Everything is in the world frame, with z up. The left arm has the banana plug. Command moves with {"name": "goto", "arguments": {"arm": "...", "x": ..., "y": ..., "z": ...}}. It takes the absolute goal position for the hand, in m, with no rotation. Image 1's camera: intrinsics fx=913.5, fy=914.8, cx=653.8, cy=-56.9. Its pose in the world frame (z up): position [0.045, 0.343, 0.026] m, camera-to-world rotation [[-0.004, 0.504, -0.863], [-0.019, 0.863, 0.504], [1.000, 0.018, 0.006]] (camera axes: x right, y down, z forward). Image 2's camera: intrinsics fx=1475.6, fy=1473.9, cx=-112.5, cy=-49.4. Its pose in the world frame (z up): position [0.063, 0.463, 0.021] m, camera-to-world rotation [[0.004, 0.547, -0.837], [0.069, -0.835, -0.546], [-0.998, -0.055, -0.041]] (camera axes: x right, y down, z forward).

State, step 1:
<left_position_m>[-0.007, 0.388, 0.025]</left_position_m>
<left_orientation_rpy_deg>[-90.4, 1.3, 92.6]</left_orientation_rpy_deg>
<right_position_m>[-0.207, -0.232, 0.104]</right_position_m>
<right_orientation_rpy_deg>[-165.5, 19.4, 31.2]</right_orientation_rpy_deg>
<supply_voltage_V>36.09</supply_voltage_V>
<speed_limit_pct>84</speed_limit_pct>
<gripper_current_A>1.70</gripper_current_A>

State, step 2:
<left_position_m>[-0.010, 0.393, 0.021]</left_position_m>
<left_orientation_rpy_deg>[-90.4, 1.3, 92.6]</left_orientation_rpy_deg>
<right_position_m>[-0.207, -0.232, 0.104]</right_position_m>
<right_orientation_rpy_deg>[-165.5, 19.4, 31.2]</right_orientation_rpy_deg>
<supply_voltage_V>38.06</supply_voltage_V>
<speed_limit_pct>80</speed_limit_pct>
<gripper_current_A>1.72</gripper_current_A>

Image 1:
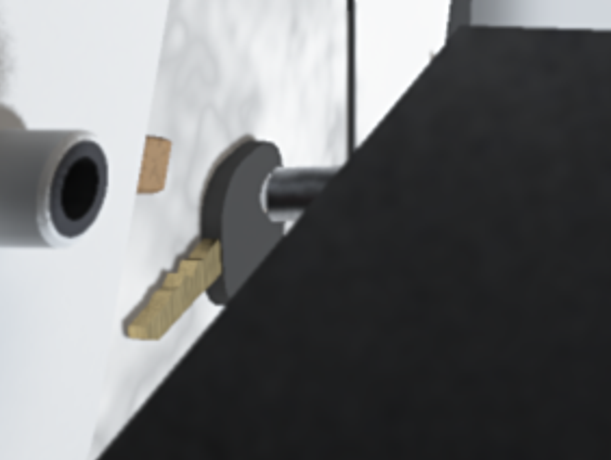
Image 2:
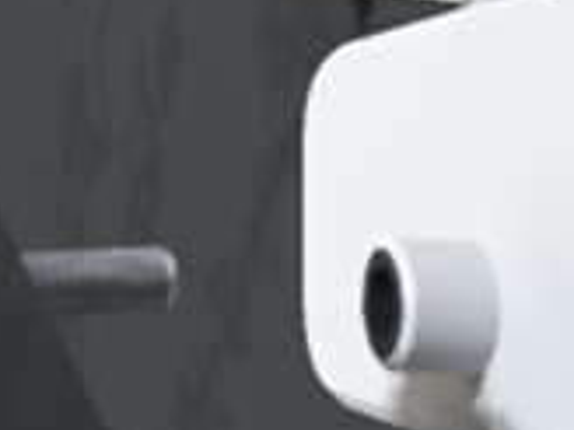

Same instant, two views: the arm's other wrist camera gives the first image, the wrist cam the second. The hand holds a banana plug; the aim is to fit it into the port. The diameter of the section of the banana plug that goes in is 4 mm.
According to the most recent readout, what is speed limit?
80%

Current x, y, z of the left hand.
[-0.010, 0.393, 0.021]

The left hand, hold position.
{"name": "goto", "arguments": {"arm": "left", "x": -0.010, "y": 0.393, "z": 0.021}}
